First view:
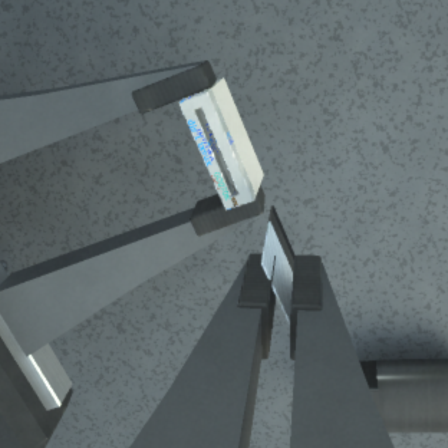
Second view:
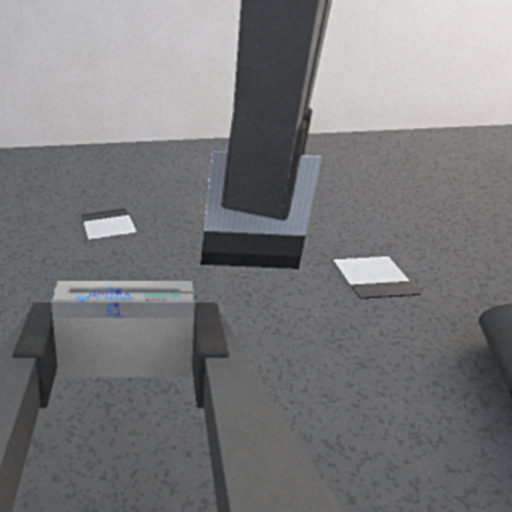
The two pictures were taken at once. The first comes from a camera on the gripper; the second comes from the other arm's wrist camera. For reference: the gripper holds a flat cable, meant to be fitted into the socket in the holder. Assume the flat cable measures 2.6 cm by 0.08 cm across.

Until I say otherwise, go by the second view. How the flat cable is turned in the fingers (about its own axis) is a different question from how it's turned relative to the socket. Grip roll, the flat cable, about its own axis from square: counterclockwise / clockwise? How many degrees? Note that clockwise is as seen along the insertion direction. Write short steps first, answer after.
Across its leading end, its midline runs from (201, 264) to (297, 268)
Square in the fingers, that would run from (202, 255) to (298, 278)
So it's rolled about 22° counterclockwise
Answer: Counterclockwise, 22°
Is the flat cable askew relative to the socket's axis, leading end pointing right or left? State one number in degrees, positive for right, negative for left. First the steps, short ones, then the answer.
Leading end at (249, 266)
10 mm back along its center line: (254, 232)
If it were straight, that would be at (252, 232)
The difference has a component of 2.1 px right
At about 4.0 px/mm, that's 2.1 / 4.0 = 0.5 mm
Its rear end leans asin(0.5 / 10) = 3° that way, so its leading end points left
Answer: -3
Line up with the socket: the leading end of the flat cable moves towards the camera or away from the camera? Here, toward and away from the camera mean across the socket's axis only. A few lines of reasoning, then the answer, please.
The second view: leading end at (249, 266), socket at (123, 289)
The first view: leading end at (288, 243), socket at (216, 153)
Let g be the gap along the axis, d the offset away from the second view's camera, and s the offset to the right in the second view
s ≈ 31.5 mm
In the second view it looks 5.0 mm out along the axis: 0.83 g + 0.56 d - 0.08 s = 5.0
In the first view it looks 10.0 mm out along the axis: 0.36 g - 0.73 d + 0.59 s = 10.0
Solving: g = 0.8 mm, d = 12.2 mm
Answer: Towards
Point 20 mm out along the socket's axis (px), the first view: (200, 177)
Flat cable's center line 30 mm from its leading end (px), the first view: (282, 303)
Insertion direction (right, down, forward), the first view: [0.08, -0.33, 0.94]
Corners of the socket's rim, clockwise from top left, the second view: (69, 287), (178, 287), (179, 292), (67, 292)
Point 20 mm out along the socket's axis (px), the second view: (121, 217)
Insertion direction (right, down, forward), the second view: [0.00, 0.90, 0.44]
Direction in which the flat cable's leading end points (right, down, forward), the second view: [-0.05, 0.90, 0.44]
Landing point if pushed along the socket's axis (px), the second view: (249, 269)
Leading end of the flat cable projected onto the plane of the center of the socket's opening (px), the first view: (288, 241)
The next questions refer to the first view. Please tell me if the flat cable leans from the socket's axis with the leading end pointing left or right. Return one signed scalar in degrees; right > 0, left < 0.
-2
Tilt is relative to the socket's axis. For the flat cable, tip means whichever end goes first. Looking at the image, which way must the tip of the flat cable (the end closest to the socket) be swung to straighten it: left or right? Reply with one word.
right
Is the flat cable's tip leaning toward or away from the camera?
It's leaning toward the camera.
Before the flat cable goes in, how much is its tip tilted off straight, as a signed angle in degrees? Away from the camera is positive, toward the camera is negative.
-2°
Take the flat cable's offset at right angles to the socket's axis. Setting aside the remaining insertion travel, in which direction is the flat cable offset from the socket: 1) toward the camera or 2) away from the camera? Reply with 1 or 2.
2
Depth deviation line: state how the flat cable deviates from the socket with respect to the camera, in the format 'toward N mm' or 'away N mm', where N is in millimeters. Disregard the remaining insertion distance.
away 18.4 mm
